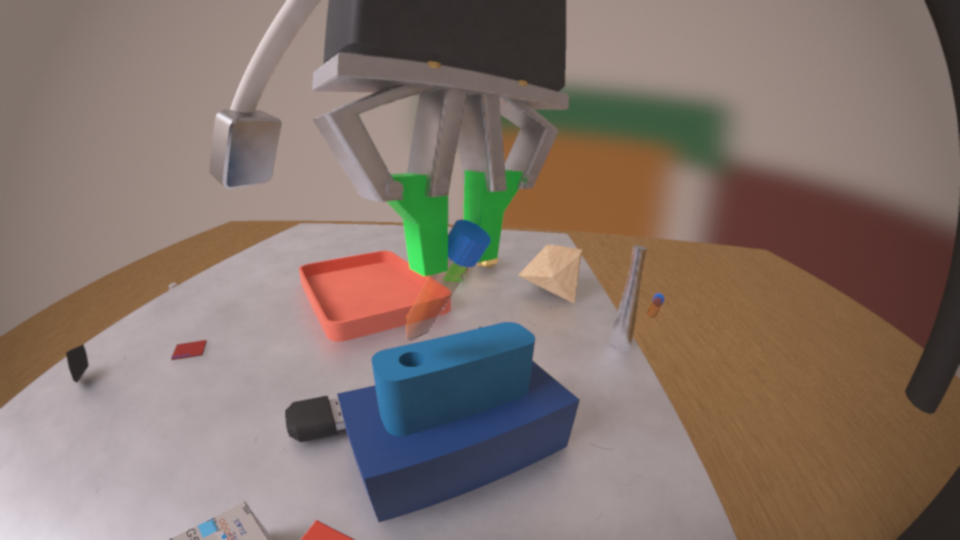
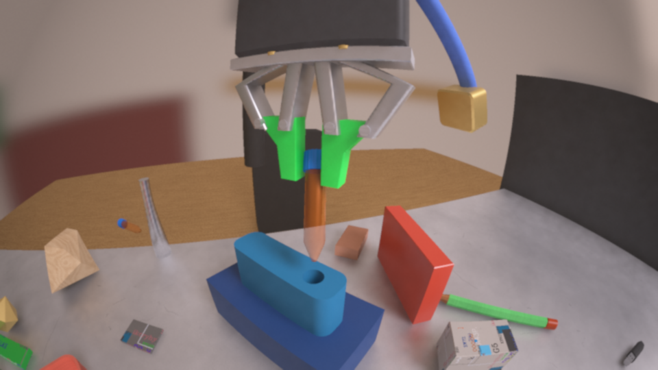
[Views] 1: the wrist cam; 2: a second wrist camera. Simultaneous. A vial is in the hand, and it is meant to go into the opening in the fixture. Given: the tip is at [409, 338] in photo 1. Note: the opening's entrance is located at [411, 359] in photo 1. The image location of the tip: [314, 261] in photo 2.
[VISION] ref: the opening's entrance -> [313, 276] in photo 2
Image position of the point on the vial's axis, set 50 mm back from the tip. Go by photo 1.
[467, 240]
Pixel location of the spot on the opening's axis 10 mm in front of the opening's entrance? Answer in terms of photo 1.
[410, 338]
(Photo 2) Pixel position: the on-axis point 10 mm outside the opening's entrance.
[313, 261]
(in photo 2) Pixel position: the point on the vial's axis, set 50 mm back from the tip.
[316, 159]
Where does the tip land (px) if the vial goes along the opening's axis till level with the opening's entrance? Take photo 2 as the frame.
[314, 276]
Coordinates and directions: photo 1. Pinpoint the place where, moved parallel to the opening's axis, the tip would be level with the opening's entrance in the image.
[411, 359]
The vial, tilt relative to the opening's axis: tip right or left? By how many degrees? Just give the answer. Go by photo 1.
Left, 24°
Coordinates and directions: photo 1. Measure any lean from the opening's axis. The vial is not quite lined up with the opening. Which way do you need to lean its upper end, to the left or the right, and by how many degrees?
To the left, 24°
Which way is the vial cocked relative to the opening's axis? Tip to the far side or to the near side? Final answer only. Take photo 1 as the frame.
Far side
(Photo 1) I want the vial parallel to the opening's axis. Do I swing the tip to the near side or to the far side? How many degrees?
Near side, 18°
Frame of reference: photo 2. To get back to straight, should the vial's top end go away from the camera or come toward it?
Toward
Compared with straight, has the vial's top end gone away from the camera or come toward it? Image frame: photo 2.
Away
